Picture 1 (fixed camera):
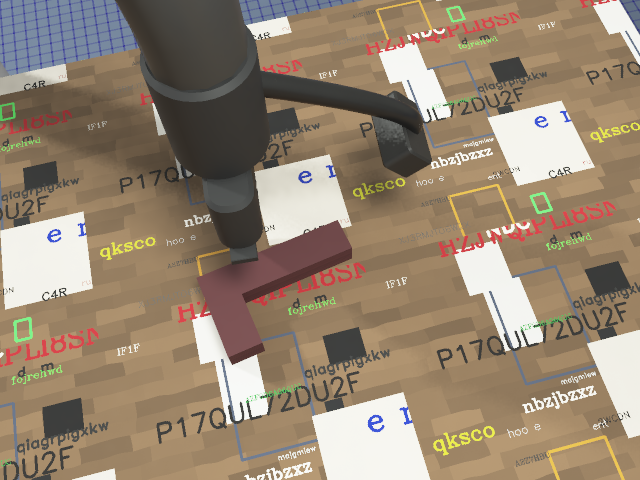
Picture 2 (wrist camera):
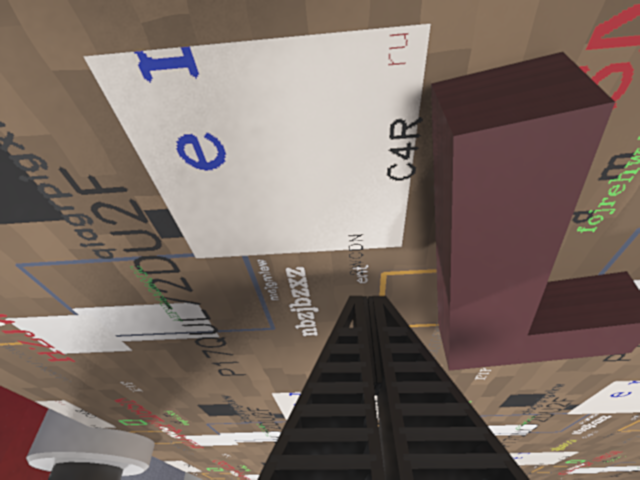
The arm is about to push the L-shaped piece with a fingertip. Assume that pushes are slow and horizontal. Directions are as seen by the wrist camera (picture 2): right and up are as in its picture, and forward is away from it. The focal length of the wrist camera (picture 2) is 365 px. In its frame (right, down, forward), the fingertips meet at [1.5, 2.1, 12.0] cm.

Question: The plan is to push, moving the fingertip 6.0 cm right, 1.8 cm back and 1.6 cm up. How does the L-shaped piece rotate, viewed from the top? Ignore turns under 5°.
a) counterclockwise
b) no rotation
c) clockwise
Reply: c
